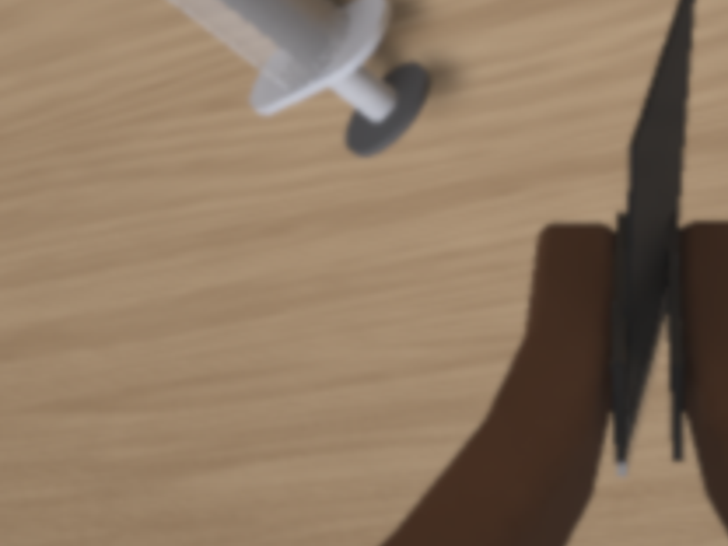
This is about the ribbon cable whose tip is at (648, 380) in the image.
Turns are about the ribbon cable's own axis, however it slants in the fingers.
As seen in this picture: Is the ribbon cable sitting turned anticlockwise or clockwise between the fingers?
clockwise
